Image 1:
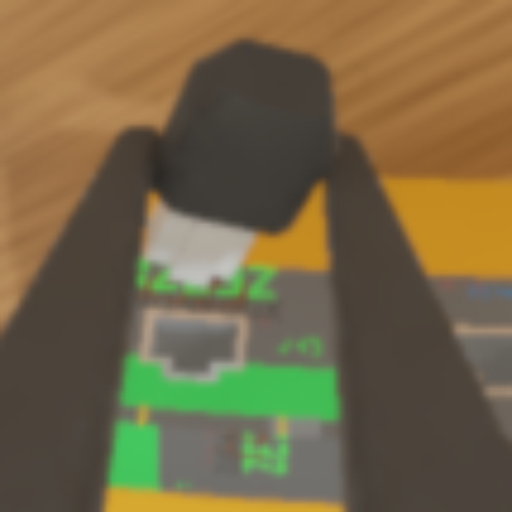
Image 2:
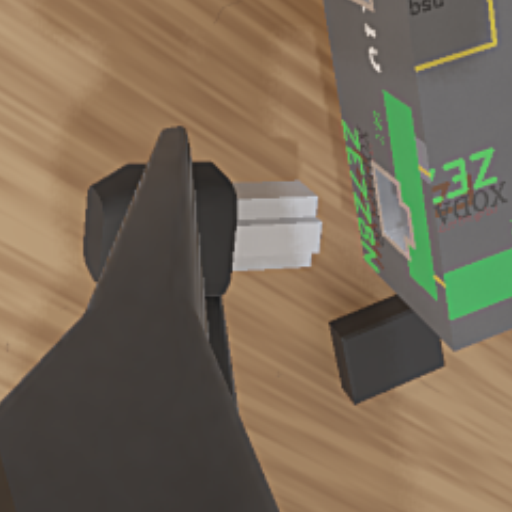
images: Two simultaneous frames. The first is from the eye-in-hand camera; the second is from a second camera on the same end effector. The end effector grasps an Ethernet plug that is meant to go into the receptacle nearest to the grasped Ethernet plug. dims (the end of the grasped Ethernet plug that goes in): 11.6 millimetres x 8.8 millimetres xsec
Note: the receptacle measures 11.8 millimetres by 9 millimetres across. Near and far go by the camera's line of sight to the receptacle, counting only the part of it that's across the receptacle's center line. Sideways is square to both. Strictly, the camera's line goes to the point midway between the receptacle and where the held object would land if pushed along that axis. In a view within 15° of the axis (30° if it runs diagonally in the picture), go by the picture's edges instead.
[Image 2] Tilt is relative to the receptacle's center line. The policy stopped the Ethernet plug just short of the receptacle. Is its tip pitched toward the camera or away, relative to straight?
Its tip is pitched away from the camera.
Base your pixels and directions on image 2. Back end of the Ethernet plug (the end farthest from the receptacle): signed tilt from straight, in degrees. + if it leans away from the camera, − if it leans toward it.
-10°
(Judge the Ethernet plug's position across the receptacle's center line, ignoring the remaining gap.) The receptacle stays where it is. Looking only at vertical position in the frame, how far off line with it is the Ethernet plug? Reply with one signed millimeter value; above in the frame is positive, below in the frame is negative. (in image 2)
+2.4 mm
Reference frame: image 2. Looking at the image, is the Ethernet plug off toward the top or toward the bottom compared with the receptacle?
It's off toward the top of the image.
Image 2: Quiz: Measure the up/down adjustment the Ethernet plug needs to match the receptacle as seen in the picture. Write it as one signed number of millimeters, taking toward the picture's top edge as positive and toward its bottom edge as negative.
-2.4 mm
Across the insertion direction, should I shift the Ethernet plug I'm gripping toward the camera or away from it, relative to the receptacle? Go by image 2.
I should shift it toward the camera.
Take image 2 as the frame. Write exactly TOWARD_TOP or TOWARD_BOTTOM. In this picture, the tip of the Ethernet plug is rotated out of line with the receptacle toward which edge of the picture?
TOWARD_BOTTOM
